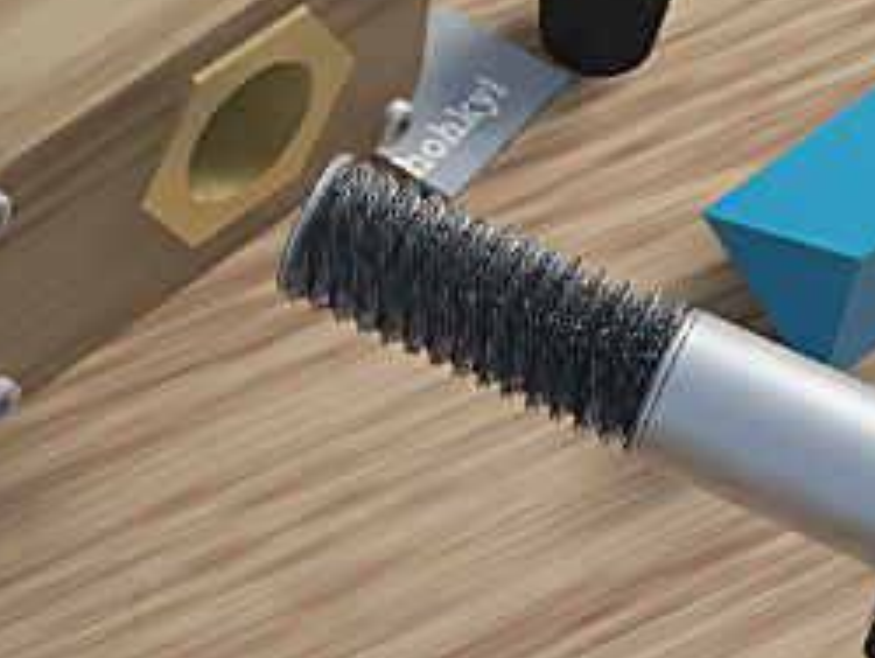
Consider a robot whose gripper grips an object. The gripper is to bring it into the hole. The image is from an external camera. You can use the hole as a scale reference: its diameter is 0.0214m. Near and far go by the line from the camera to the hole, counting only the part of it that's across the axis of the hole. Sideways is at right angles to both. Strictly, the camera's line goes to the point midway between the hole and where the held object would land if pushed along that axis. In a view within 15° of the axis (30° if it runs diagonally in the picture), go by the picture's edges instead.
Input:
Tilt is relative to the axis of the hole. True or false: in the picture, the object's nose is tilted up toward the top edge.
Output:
False
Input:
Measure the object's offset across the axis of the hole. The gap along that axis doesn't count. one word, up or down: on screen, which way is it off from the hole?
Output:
down
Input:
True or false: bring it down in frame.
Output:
False
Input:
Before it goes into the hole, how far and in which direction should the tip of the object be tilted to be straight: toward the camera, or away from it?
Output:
14° away from the camera
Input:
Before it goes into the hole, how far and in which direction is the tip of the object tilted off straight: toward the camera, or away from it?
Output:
14° toward the camera
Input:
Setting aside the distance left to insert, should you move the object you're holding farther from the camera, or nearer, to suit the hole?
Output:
Nearer
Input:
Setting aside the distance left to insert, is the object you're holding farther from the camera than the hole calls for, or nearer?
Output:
Farther
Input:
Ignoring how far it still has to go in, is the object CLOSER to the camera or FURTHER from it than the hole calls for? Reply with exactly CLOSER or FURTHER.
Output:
FURTHER
